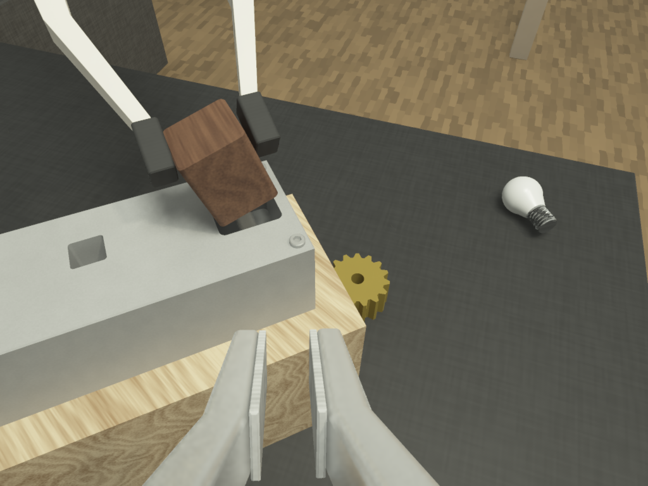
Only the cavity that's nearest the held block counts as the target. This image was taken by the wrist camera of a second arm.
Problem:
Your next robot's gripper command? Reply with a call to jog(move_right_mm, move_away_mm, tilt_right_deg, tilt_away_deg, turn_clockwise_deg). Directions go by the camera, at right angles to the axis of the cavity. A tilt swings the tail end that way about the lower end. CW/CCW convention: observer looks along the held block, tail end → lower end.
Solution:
jog(0.2, 1.3, 17, 0, 2)

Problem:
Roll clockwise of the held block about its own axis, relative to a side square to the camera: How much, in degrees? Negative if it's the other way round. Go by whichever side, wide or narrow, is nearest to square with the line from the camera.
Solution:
+3.0

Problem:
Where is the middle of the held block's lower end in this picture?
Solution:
[240, 192]

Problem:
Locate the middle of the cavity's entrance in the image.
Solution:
[242, 204]

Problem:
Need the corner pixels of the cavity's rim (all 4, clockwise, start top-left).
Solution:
[203, 193], [262, 176], [283, 217], [220, 236]

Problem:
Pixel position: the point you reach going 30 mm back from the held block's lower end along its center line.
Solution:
[207, 142]

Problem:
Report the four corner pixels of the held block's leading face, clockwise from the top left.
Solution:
[204, 189], [256, 160], [278, 195], [222, 227]

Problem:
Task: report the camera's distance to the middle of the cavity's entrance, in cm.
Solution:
21.7 cm

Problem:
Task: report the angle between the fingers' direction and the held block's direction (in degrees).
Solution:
65.3 deg

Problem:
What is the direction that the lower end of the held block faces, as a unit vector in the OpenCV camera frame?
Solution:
[0.27, 0.57, 0.78]

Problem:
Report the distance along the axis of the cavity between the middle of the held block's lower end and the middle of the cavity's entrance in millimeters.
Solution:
9.0 mm

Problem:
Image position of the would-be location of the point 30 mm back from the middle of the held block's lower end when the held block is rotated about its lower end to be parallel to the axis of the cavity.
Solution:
[230, 136]

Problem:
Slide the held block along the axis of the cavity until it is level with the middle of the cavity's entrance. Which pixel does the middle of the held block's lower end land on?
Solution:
[242, 207]

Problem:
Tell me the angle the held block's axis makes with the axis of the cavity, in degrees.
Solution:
16.8 deg
